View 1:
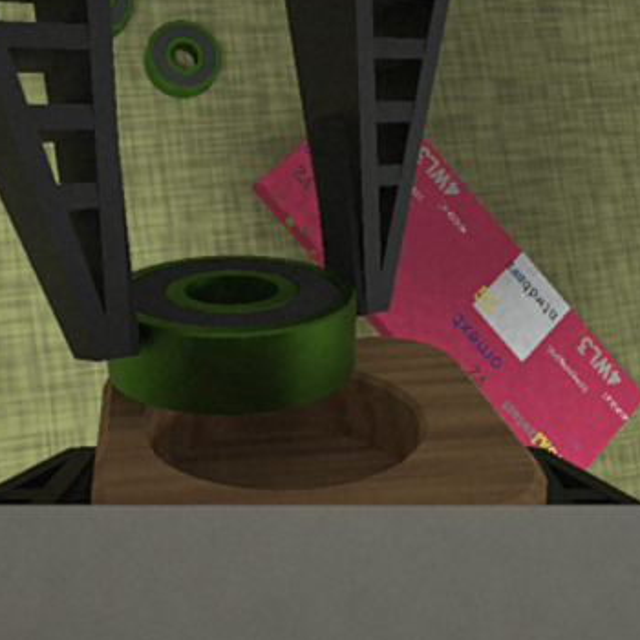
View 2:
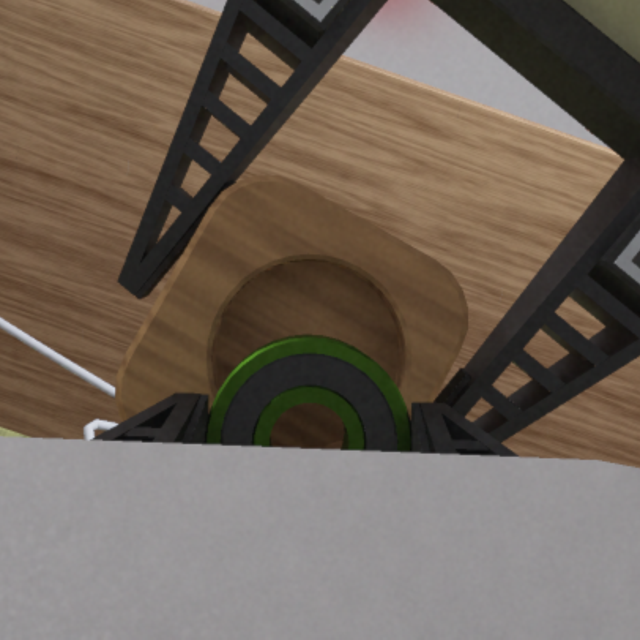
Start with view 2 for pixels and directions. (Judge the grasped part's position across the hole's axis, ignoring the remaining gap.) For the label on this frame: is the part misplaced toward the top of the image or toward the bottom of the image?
Bottom
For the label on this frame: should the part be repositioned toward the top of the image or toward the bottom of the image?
Top
